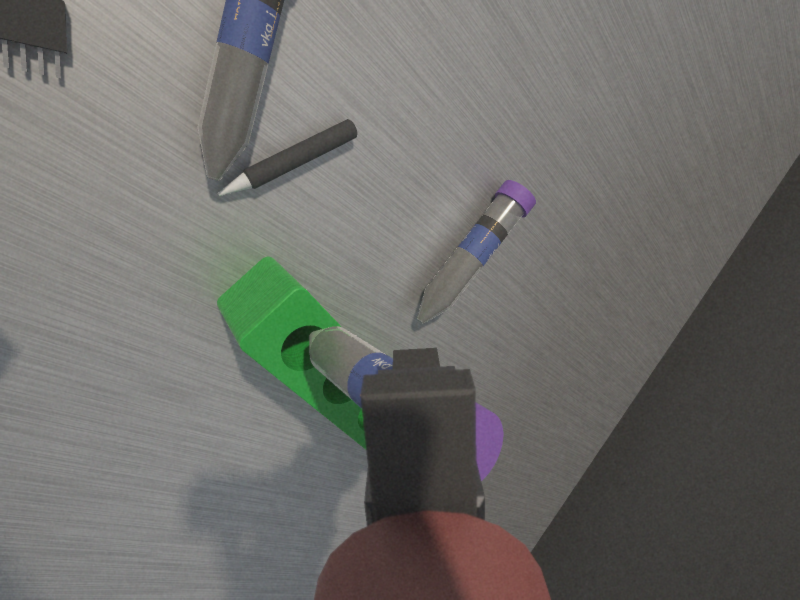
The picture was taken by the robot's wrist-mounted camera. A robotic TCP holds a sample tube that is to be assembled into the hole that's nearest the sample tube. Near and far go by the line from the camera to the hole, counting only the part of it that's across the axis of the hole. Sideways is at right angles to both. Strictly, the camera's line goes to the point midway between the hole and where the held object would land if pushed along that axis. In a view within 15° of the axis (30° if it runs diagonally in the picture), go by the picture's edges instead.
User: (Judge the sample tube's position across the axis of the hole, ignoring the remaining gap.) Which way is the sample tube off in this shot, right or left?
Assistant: It's off to the right.

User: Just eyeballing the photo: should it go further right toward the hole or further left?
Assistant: It should go further left.

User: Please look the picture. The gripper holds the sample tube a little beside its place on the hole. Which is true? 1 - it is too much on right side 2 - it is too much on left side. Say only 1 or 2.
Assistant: 1

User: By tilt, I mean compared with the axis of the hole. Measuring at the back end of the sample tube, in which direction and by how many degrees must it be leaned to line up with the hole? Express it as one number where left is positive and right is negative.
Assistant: +5.9°

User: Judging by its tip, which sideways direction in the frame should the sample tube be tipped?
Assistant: Right

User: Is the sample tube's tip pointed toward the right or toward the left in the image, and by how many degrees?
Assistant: Toward the left, 5.9°

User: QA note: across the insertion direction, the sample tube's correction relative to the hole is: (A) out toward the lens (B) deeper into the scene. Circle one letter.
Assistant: B

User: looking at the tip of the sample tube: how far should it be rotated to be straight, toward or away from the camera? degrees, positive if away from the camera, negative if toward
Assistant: -4.5°
